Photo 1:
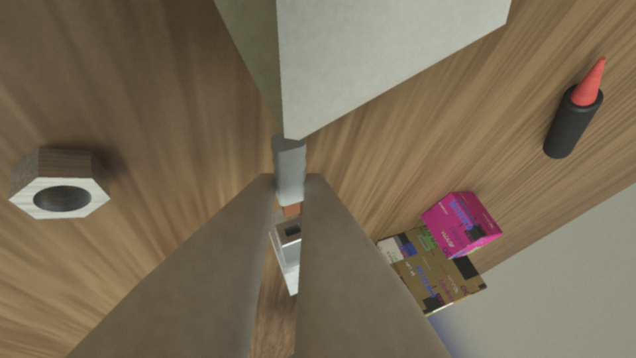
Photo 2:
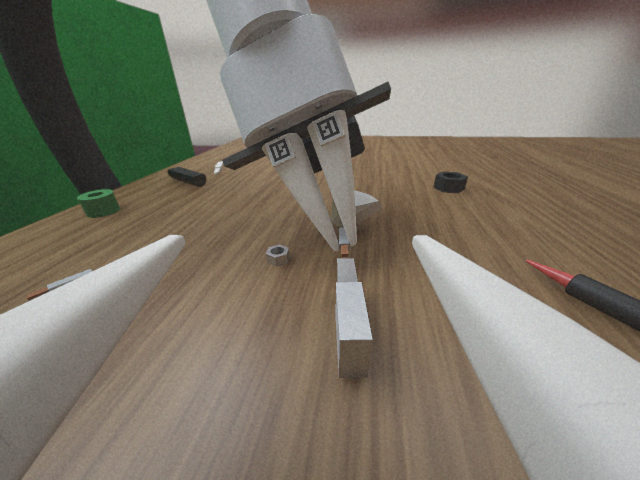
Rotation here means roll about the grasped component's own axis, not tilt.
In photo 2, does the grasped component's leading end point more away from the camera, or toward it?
toward
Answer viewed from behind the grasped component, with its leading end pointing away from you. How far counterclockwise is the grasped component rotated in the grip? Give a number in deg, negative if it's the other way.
20
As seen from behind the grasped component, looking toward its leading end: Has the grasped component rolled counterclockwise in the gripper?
yes
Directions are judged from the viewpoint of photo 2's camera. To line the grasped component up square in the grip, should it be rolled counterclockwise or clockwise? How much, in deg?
counterclockwise, 20°
